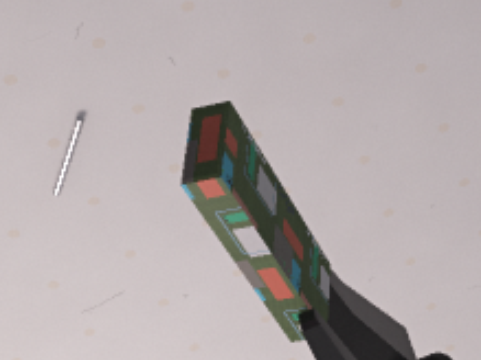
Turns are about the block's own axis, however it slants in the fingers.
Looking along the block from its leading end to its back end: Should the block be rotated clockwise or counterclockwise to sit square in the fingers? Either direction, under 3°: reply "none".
Counterclockwise
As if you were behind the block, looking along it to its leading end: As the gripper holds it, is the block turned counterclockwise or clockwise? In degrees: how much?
17° counterclockwise
